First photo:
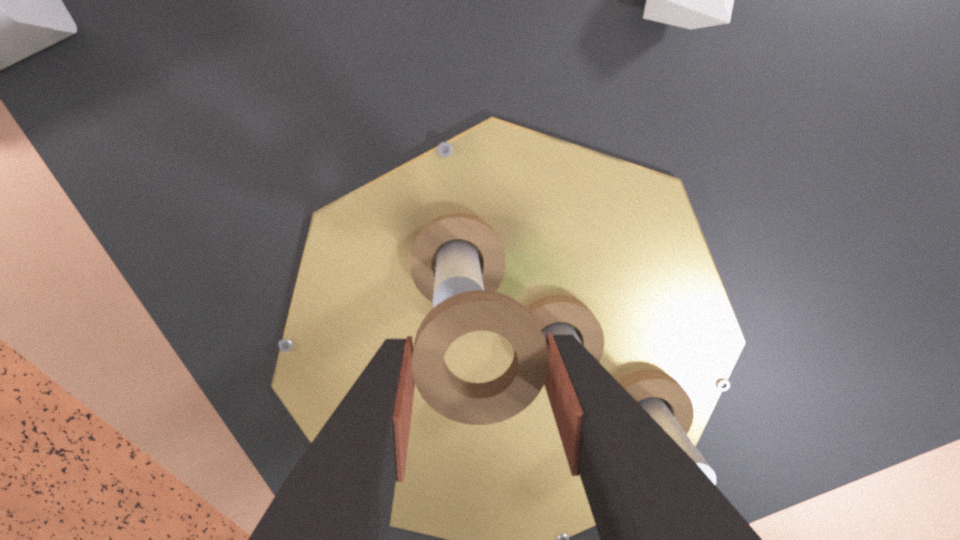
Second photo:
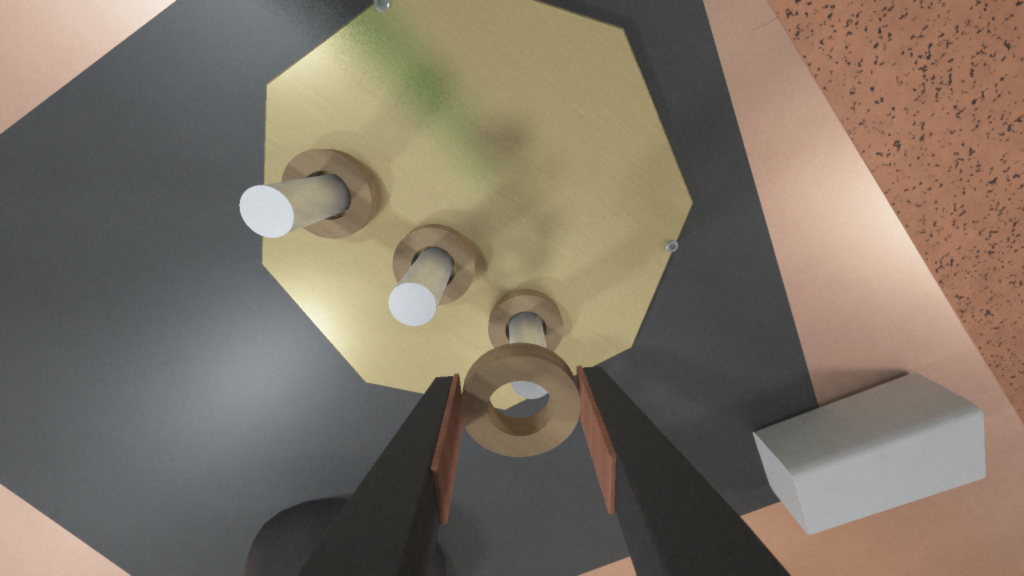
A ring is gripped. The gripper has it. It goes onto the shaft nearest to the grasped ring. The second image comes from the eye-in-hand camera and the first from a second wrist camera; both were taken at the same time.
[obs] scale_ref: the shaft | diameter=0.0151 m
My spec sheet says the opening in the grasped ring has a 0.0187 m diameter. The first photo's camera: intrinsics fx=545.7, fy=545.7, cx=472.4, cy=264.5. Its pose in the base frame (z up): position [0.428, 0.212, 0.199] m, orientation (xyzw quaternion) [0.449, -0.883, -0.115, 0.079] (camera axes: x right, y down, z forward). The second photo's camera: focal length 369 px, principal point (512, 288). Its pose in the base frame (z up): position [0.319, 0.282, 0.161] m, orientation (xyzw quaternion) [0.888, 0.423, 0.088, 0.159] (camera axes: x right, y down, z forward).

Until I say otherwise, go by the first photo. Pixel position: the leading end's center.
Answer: (478, 351)
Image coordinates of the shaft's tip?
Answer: (459, 301)
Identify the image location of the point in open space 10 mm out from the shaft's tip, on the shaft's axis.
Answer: (459, 313)
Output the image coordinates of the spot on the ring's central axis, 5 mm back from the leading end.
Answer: (480, 359)
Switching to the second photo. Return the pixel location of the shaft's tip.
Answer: (532, 381)
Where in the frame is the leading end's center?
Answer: (519, 392)
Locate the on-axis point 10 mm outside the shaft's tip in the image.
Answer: (534, 399)
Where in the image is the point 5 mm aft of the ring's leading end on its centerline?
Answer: (520, 402)
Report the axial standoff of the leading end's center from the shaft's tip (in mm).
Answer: 16.5 mm
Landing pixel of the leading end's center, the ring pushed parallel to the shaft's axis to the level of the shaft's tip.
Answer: (517, 362)
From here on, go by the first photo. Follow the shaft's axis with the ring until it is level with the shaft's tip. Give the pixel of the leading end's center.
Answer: (476, 326)
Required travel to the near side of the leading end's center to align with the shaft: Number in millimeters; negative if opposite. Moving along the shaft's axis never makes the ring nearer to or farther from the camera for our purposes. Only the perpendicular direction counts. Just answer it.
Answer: +8.2
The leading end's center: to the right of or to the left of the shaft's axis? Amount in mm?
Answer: right, 4.2 mm
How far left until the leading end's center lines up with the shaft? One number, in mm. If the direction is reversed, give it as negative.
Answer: +4.2
